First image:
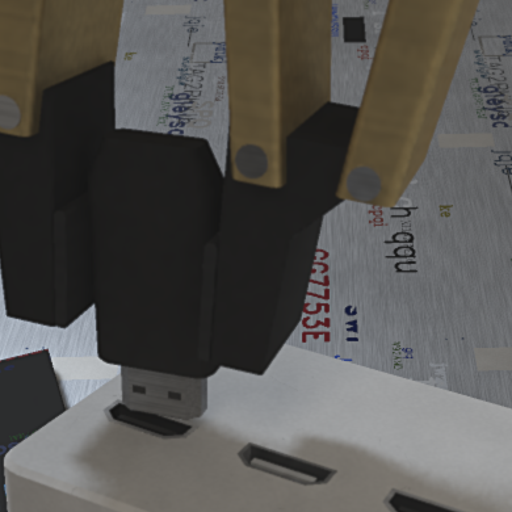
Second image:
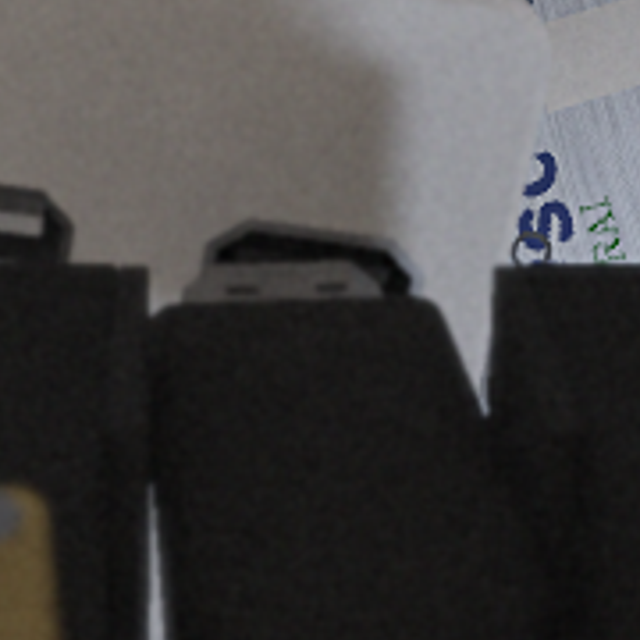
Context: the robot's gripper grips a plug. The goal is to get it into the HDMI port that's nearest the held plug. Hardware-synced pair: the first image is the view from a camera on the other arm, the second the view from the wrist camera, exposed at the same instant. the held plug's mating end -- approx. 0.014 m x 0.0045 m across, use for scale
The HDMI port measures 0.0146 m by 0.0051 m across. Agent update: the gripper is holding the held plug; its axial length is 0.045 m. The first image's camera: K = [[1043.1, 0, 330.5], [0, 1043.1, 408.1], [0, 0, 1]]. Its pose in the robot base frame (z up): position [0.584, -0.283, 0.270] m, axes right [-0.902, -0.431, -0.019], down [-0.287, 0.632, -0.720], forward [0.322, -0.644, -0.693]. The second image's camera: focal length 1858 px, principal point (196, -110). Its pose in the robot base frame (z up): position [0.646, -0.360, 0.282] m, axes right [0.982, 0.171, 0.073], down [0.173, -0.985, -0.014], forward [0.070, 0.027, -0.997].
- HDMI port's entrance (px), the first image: (147, 421)
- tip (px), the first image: (162, 409)
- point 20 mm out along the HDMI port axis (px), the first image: (147, 313)
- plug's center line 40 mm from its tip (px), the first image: (156, 172)
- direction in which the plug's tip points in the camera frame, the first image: [-0.06, 0.87, 0.49]
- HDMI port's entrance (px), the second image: (313, 271)
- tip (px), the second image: (279, 290)
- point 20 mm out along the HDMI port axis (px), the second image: (342, 414)
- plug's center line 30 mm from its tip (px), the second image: (339, 539)
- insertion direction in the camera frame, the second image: [-0.03, -0.25, 0.97]
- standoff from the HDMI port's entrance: 2.9 mm
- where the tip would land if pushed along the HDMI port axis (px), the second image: (276, 272)
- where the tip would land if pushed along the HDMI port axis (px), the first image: (162, 424)
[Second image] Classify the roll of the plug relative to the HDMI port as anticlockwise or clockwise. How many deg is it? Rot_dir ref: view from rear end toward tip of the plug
anticlockwise, 10°
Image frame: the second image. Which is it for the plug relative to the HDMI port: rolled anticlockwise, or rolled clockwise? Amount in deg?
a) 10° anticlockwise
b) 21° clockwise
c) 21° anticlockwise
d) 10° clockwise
a
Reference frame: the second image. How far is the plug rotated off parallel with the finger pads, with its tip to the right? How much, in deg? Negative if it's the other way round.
-4
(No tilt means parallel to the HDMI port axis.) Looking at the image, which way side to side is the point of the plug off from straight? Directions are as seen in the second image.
Left
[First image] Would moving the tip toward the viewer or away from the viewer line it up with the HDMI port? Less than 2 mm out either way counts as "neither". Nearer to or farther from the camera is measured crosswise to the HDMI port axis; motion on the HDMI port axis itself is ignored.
neither
